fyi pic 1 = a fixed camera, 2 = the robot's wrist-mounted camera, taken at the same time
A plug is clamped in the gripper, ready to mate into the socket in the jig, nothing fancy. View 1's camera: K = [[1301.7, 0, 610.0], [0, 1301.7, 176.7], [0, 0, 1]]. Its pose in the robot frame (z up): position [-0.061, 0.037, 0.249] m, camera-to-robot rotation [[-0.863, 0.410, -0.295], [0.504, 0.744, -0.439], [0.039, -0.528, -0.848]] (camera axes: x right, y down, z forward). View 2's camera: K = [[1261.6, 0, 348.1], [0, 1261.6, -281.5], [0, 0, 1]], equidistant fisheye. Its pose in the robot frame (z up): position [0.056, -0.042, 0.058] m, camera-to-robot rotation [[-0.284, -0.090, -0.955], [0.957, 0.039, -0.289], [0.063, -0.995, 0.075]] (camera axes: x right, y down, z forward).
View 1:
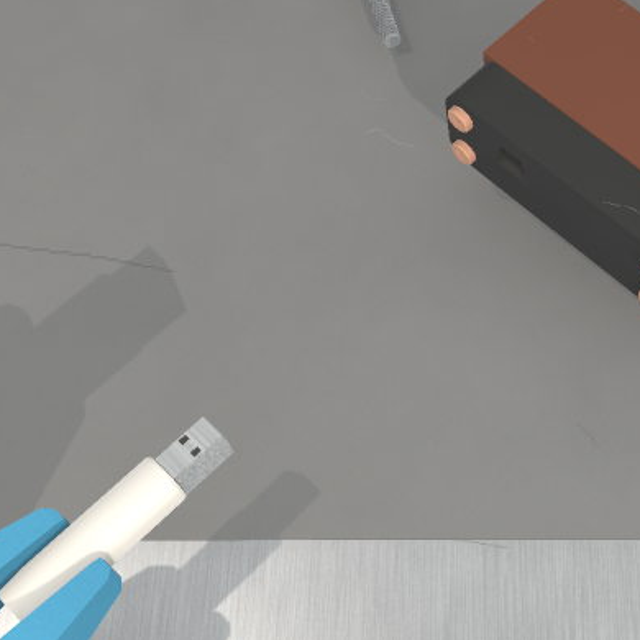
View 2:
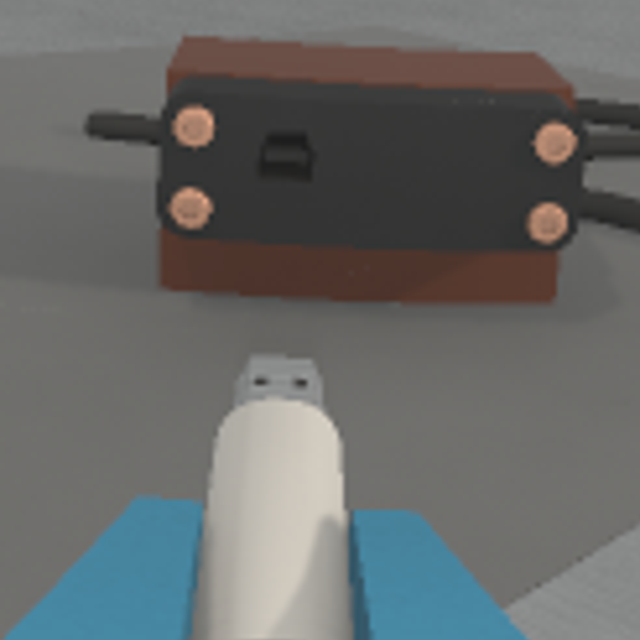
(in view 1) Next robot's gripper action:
It's lined up and straight, so guide it straight in.
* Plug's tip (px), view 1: (217, 431)
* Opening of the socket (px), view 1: (511, 164)
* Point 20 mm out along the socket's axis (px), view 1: (447, 221)
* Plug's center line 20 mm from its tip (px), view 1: (134, 506)
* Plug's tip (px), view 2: (279, 390)
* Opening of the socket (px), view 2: (286, 156)
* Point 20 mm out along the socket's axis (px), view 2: (285, 193)
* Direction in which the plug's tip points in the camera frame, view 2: [-0.04, 0.08, 1.00]
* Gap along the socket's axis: 83.8 mm
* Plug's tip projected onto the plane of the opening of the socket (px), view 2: (286, 156)
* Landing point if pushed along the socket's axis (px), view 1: (511, 164)
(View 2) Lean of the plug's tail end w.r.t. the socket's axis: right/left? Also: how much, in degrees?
0°
